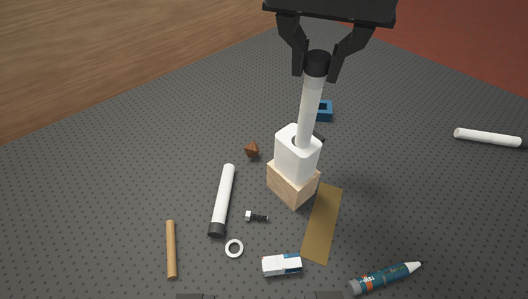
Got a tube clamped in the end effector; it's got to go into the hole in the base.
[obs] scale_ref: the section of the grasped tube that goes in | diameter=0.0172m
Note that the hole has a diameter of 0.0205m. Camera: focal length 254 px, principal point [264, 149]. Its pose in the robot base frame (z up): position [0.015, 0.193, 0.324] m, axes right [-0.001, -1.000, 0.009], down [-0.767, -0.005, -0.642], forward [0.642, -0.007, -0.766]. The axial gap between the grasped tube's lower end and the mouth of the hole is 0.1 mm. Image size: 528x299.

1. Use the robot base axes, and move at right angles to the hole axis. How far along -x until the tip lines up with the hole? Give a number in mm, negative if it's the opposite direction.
-4.3

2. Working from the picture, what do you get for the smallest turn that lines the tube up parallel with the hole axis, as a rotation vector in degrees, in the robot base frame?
[0, 0, 0]

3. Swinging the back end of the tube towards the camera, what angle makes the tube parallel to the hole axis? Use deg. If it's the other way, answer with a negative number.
0

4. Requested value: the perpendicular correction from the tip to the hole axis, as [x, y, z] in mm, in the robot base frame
[4.3, 2.1, 0.0]

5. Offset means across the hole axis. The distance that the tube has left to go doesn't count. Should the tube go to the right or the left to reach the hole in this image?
The left

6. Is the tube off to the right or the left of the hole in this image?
The right

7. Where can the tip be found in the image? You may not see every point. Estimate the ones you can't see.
[302, 143]

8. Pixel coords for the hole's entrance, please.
[300, 140]

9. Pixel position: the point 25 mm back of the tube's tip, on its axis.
[305, 127]

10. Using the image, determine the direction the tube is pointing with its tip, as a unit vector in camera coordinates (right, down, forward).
[-0.01, 0.64, 0.77]

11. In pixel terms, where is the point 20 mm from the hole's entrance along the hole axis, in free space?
[302, 128]

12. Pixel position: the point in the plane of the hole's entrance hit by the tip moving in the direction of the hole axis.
[302, 143]
